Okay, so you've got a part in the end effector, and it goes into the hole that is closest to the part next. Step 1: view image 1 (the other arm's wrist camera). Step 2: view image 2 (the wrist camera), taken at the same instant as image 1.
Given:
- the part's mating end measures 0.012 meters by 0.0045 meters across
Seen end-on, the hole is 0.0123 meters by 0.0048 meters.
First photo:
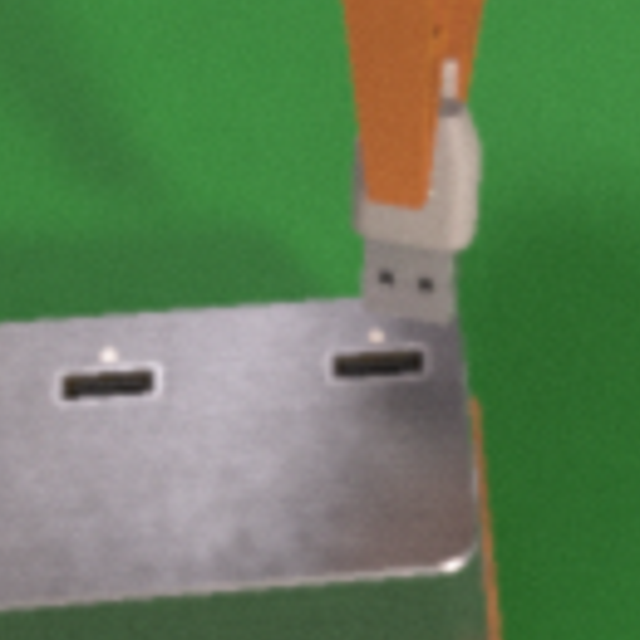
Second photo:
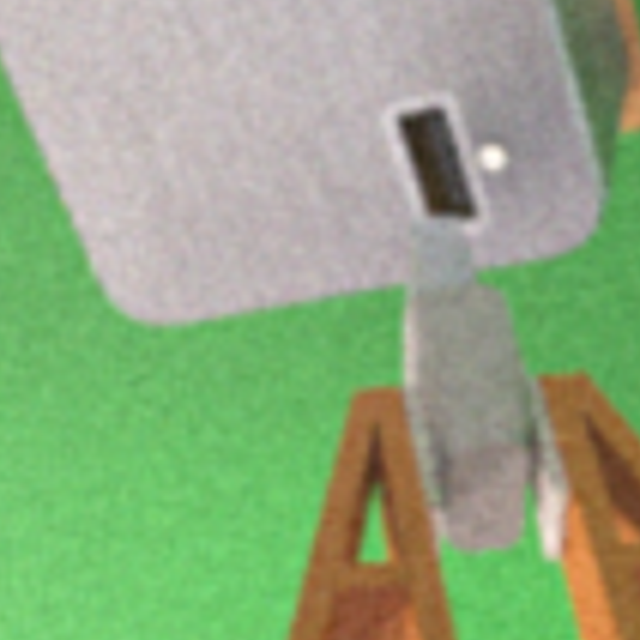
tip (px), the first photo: x=409, y=311
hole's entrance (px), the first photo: x=377, y=364
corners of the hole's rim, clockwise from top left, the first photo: x=331, y=355, x=421, y=348, x=423, y=373, x=332, y=380
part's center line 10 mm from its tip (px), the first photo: x=412, y=245
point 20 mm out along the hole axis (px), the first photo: x=365, y=258
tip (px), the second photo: x=433, y=273
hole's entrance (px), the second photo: x=437, y=167
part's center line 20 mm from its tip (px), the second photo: x=467, y=415
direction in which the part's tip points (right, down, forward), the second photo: [-0.04, -0.69, 0.73]
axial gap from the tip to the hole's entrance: 9.9 mm
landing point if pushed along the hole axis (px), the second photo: x=450, y=213
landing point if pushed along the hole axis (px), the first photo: x=414, y=362
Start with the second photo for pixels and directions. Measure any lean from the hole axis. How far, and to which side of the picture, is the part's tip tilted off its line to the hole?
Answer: 17° to the left
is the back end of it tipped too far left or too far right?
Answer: right
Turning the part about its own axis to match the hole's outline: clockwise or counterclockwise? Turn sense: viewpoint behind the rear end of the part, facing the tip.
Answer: counterclockwise
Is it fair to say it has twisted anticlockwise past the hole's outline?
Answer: No
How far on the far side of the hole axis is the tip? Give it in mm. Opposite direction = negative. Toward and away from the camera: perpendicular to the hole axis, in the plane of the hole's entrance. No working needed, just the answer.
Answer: 4.4
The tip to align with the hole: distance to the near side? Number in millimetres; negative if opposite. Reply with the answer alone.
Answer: 4.4
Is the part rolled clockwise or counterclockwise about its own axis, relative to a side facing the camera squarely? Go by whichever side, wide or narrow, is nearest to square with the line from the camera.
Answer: clockwise
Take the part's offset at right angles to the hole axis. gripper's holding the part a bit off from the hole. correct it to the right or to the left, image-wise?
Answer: to the left
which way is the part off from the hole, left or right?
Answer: right
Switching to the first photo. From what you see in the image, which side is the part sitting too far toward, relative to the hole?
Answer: The right
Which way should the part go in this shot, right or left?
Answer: It should go left.
